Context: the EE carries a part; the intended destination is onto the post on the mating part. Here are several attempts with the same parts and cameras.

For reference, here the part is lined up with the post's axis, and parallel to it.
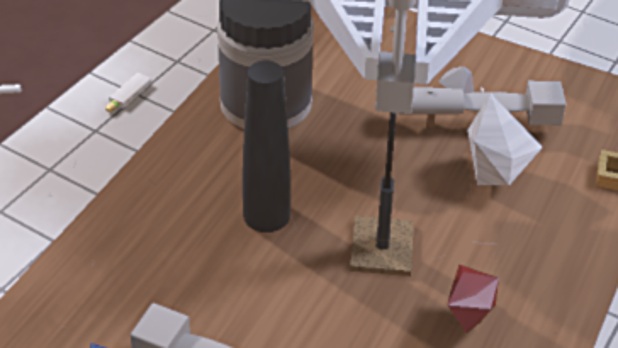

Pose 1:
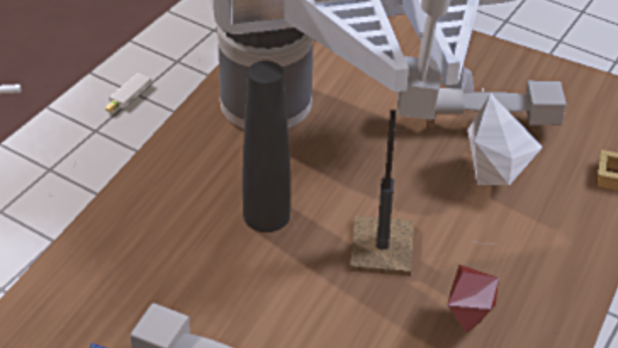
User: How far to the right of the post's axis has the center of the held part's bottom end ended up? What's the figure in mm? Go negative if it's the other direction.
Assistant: +8.5
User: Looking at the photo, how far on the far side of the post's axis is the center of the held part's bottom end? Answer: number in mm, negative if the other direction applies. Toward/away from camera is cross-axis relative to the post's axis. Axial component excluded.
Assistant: -0.2
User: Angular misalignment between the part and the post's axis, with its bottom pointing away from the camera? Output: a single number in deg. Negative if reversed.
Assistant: 0
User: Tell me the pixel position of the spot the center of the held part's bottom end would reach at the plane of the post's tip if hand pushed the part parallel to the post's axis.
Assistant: (414, 116)
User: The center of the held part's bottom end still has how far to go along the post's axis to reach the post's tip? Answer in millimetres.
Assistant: 6.9 mm

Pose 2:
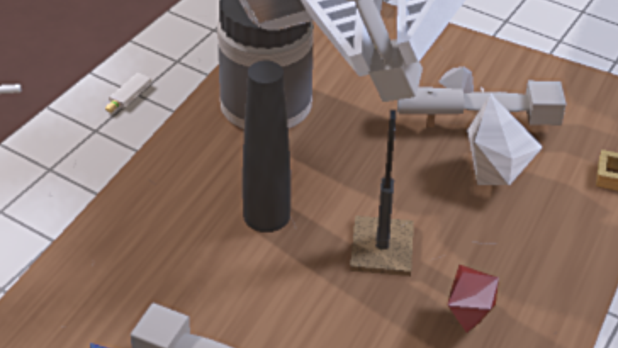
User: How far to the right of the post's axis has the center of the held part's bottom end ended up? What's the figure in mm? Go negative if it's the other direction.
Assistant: +2.8
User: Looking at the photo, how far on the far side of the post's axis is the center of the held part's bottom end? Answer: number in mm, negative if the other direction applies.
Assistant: +0.6
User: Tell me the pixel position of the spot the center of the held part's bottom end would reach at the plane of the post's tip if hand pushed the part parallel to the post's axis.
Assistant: (400, 113)
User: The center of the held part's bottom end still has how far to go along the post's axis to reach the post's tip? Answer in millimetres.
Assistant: 15.0 mm

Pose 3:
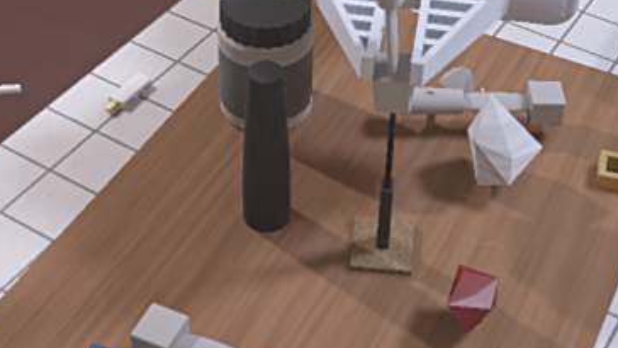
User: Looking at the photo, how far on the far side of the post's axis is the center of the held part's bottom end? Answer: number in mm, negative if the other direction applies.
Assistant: -1.3
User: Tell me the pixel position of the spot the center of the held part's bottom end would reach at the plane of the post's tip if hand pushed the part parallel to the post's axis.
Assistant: (392, 116)
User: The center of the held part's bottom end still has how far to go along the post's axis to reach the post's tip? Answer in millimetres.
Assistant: 9.3 mm

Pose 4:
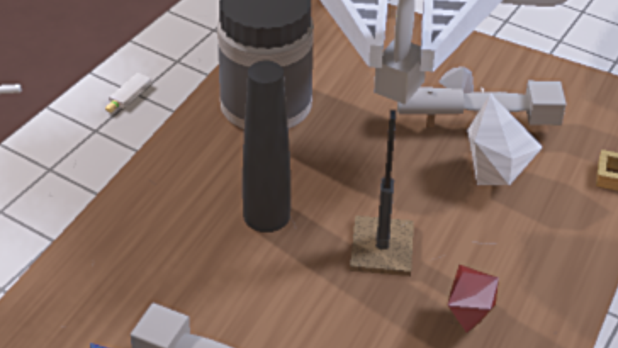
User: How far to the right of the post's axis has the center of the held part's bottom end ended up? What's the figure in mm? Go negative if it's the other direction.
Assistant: +1.6
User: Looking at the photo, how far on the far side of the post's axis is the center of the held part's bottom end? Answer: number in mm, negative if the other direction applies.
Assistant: 0.0
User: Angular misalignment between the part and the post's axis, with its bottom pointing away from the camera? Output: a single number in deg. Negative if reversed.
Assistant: 0
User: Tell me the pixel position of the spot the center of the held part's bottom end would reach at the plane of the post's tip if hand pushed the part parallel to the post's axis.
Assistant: (397, 114)
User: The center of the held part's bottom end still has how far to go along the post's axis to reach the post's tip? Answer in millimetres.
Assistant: 14.5 mm

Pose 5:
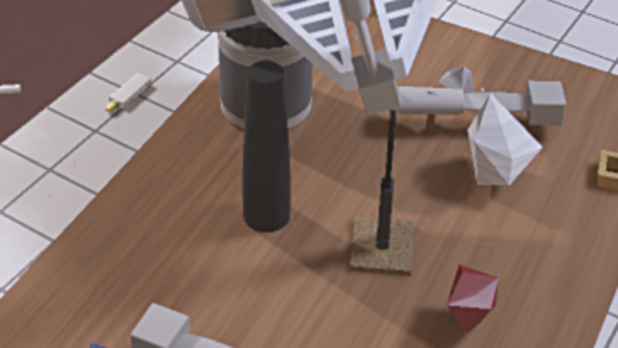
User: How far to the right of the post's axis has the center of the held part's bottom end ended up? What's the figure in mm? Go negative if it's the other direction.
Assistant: -5.5
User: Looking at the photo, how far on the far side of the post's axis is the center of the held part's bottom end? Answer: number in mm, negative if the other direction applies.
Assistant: +0.9
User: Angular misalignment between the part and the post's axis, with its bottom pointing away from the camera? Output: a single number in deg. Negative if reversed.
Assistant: +8
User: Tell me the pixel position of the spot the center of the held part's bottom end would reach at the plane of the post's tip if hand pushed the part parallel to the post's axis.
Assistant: (379, 111)
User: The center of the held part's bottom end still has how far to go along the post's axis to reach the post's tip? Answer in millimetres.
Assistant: 8.4 mm

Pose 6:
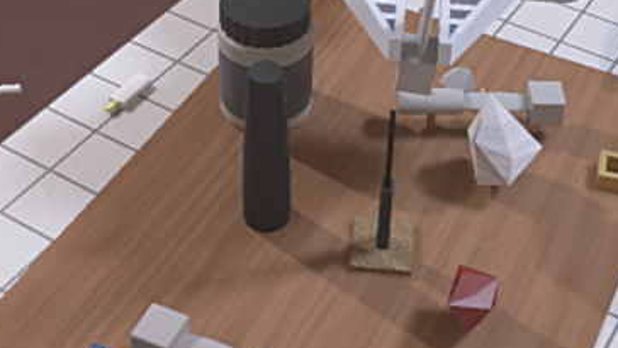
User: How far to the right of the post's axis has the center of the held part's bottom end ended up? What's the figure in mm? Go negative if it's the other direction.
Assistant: +6.9
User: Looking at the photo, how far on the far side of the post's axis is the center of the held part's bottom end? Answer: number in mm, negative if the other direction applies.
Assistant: +7.3
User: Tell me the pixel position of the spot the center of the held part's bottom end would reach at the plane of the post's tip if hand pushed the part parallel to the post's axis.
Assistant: (411, 103)
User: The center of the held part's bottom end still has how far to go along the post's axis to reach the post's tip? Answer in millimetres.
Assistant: 12.6 mm

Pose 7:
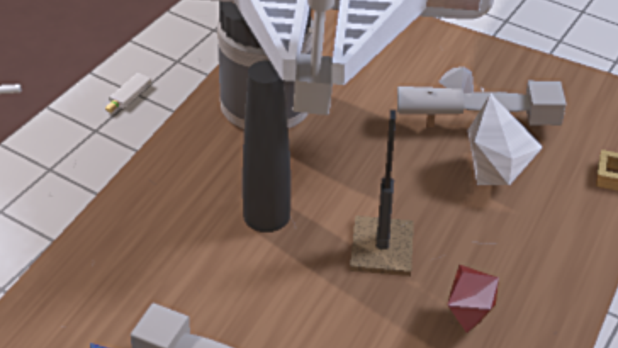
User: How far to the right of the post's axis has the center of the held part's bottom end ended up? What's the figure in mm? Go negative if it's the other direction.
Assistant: -32.2
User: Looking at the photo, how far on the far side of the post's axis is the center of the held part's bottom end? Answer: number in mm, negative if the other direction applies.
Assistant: +2.3
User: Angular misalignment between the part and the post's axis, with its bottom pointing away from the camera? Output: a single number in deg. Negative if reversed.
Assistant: -1
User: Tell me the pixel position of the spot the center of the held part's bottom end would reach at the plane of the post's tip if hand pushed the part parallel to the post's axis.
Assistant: (312, 106)
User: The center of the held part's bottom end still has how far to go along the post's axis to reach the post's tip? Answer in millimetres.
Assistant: 3.2 mm
